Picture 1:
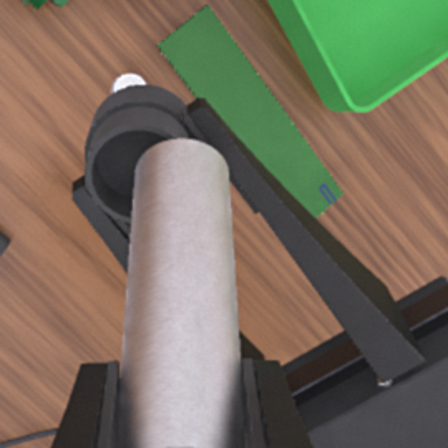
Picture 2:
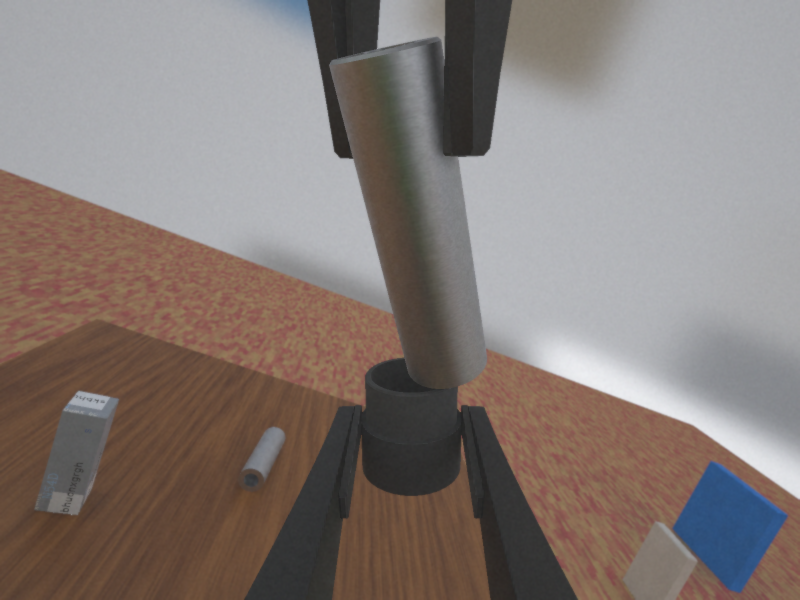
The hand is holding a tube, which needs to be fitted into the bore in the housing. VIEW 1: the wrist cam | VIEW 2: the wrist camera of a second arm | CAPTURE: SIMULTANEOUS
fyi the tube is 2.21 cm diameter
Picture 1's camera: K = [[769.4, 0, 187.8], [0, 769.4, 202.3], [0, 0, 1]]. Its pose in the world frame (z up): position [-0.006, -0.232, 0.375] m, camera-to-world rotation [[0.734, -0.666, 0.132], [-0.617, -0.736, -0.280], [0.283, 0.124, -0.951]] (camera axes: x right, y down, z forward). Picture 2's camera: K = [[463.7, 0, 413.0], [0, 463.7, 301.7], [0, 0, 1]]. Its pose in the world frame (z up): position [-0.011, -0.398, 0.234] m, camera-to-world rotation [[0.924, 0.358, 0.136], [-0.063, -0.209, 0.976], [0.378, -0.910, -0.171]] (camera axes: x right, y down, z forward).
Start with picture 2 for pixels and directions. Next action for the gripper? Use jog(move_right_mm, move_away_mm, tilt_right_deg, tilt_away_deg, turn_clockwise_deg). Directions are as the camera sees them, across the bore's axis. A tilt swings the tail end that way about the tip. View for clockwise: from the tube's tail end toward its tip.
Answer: jog(-9.9, 3.7, 11, 16, 0)
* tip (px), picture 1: [181, 175]
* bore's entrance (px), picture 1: [139, 175]
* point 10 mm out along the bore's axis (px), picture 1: [137, 191]
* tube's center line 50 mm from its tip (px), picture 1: [181, 349]
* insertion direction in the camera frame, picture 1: [-0.02, -0.41, 0.91]
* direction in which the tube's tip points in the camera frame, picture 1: [0.00, -0.68, 0.73]
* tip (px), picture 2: [446, 361]
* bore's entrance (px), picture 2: [411, 374]
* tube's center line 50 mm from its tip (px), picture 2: [411, 184]
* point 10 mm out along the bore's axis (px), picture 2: [411, 341]
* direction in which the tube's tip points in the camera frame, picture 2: [0.19, 0.85, 0.50]
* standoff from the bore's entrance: 5.7 mm
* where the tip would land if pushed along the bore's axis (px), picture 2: [446, 380]
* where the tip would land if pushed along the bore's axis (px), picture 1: [181, 167]
